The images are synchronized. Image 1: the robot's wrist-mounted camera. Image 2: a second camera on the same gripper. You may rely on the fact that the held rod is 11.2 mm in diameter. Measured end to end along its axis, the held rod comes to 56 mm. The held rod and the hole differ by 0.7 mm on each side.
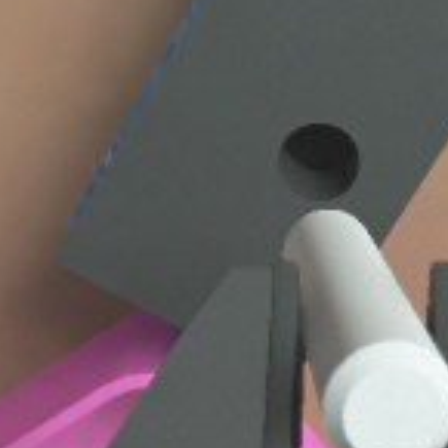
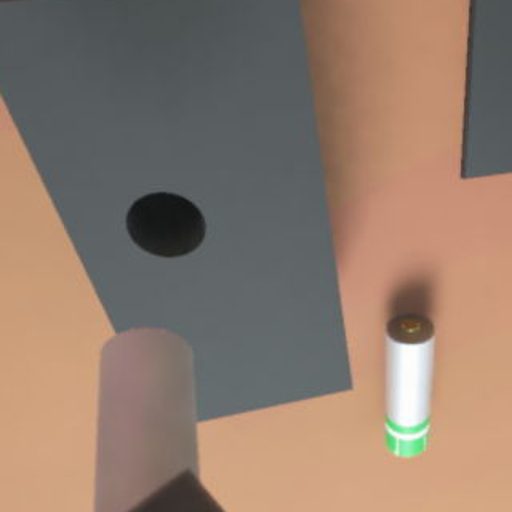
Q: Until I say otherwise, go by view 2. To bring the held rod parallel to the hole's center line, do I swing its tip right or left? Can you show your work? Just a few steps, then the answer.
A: Tip at (147, 346)
20 mm back along its center line: (148, 481)
If it were straight, that would be at (141, 464)
The difference has a component of 7.8 px right
At about 9.63 px/mm, that's 7.8 / 9.63 = 0.8 mm
Its back end leans asin(0.8 / 20) = 2° that way, so its tip points left
So: right
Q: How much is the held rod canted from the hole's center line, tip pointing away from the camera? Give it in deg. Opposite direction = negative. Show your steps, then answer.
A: If it were straight, the held rod would be seen about 41° from end-on
It's seen about 51° from end-on
Its back end leans 51 - 41 = 10° away from the camera, so its tip points toward the camera
So: -10
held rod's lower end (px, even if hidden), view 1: (326, 250)
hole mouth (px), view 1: (319, 162)
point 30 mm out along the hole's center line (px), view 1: (315, 234)
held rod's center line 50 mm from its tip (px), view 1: (383, 389)
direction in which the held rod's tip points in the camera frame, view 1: [-0.13, -0.12, 0.98]
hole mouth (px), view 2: (166, 226)
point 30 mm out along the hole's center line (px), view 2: (164, 340)
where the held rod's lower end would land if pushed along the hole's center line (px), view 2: (153, 224)
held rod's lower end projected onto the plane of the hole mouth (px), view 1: (328, 172)
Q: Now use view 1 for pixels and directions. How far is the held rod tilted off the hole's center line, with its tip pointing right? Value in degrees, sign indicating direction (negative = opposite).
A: -6
